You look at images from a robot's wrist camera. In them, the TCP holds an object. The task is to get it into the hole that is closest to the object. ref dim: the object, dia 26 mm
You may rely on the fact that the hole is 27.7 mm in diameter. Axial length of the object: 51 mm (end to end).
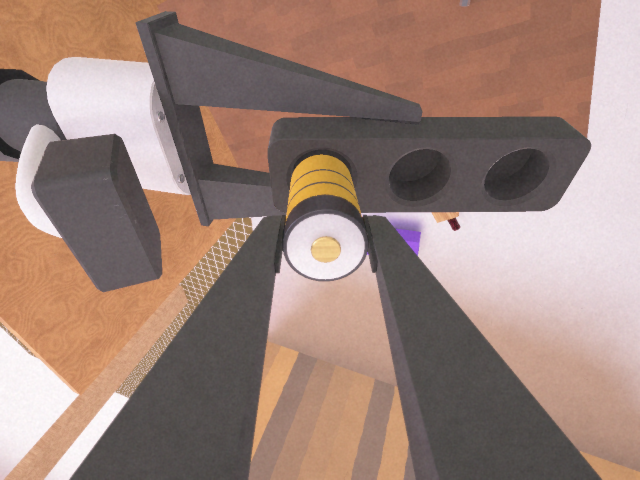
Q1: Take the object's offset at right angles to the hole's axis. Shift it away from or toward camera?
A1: Away

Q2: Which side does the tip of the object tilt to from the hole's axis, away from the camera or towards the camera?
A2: away

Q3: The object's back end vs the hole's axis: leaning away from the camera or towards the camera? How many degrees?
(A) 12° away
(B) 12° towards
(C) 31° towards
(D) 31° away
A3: B

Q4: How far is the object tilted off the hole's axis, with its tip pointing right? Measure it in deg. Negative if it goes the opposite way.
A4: -1

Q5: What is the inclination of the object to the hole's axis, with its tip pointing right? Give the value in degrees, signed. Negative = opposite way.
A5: -1
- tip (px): [321, 184]
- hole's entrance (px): [322, 179]
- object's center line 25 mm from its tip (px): [323, 210]
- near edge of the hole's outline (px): [321, 151]
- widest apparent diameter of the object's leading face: 61 px
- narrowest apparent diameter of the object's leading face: 56 px
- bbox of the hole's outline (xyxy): [291, 152, 353, 203]
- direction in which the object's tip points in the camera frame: [-0.03, -0.52, 0.86]
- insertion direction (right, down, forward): [-0.02, -0.69, 0.73]
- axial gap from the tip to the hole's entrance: 6.3 mm
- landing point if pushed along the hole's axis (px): [321, 175]
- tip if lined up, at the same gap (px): [322, 187]
